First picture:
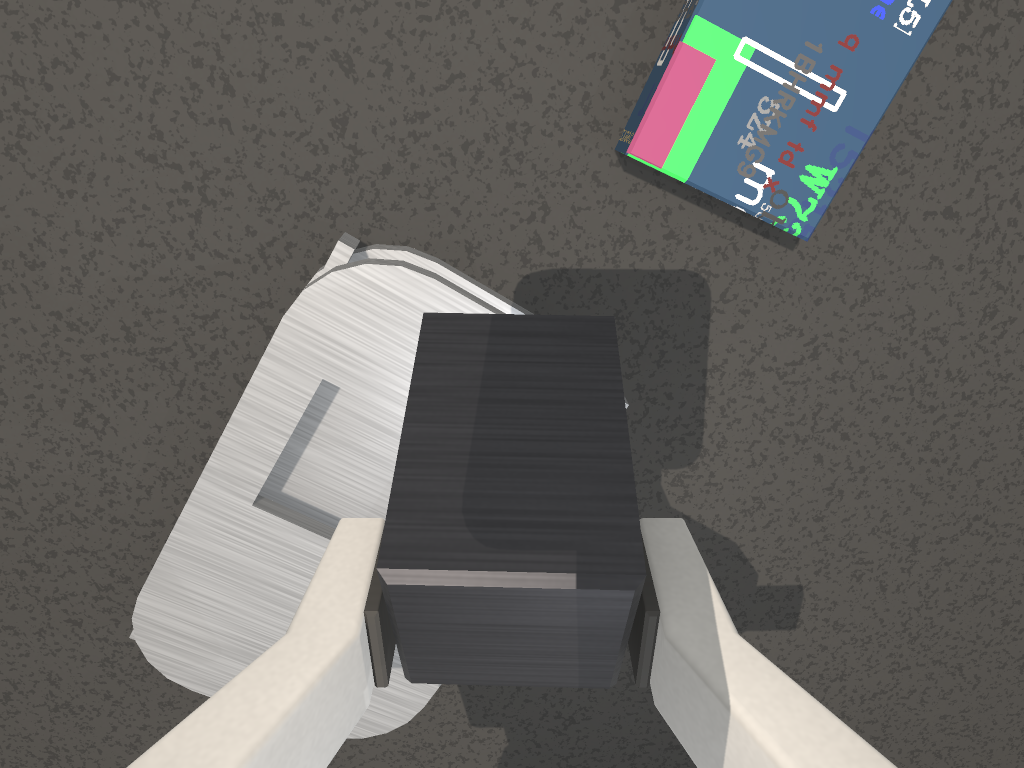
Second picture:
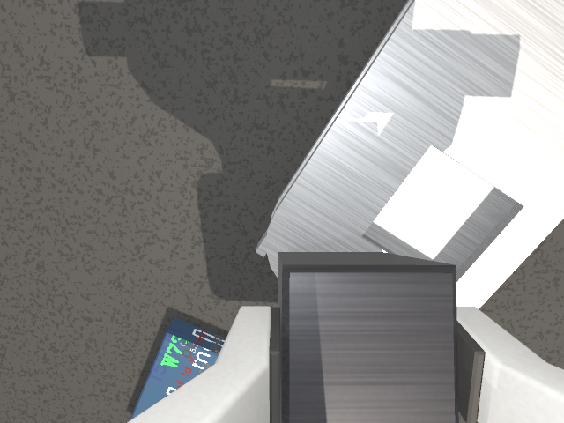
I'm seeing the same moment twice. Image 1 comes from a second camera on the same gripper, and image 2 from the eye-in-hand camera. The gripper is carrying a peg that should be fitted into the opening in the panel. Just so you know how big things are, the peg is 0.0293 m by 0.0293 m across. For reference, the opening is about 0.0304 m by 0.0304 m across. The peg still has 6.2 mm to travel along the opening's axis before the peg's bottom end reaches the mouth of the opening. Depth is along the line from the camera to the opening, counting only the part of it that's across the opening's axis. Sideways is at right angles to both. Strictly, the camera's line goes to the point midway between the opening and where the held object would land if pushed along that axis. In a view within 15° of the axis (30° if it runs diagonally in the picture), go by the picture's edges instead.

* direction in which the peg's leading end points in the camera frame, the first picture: [0.03, -0.71, 0.71]
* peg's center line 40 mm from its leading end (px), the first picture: (511, 594)
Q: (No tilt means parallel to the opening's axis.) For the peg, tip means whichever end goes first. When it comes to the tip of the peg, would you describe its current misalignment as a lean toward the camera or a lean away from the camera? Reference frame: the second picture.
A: Away
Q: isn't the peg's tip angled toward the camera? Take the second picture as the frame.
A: no
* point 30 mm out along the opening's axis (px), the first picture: (333, 585)
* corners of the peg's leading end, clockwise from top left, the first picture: (432, 313), (605, 317), (590, 431), (443, 427)
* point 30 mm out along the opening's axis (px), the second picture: (487, 272)
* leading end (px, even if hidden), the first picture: (517, 377)
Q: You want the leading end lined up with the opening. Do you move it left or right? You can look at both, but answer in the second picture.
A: right
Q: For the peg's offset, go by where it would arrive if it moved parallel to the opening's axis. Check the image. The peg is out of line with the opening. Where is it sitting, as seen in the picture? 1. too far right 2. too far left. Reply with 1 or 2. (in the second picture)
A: 2
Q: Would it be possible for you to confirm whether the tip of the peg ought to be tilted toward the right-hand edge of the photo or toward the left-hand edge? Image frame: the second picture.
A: It ought to be tilted toward the right-hand edge.
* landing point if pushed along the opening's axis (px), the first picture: (515, 363)
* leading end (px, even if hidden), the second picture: (330, 304)
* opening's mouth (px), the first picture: (360, 479)
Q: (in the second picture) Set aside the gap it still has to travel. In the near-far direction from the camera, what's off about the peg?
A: It's too far from the camera.
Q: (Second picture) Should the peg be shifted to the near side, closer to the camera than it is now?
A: Yes
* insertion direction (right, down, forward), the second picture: [0.07, -0.31, 0.95]
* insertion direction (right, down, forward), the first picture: [-0.07, -0.40, 0.91]
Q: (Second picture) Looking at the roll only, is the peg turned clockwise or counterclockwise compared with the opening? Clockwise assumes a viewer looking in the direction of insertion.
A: counterclockwise
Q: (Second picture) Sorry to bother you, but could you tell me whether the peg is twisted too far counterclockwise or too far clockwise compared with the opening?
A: Counterclockwise
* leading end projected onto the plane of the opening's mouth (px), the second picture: (329, 293)
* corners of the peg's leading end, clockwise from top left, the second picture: (282, 255), (377, 256), (378, 353), (281, 354)
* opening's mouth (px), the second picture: (440, 221)
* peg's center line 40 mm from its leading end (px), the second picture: (363, 345)
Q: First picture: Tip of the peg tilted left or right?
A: Right
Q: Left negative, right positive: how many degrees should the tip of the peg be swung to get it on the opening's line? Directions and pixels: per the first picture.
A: -2.6°
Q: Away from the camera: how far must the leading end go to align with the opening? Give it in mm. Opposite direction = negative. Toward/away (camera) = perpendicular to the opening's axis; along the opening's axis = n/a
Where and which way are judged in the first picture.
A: 26.1
